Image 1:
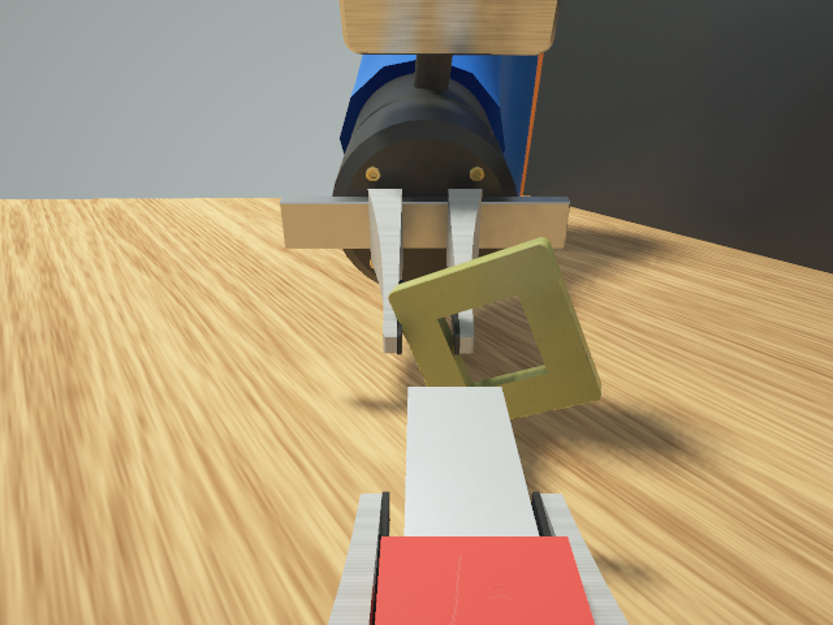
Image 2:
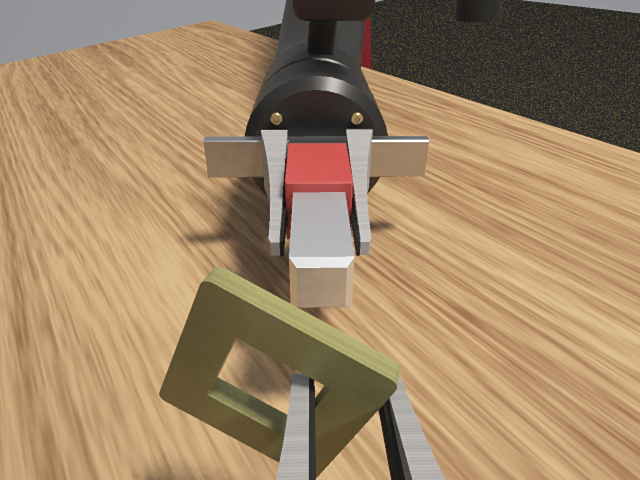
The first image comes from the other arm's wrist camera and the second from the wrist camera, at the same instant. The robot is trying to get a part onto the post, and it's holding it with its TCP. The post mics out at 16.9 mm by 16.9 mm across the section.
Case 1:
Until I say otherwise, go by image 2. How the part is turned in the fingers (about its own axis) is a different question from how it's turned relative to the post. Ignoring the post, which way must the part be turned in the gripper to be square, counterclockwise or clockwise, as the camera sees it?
It must be turned counterclockwise in the gripper.
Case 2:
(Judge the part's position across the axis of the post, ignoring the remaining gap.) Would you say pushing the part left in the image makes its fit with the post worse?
Yes
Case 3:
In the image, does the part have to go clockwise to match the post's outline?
No.
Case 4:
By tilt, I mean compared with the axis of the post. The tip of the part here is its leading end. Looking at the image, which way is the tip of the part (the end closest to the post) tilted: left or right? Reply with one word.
right
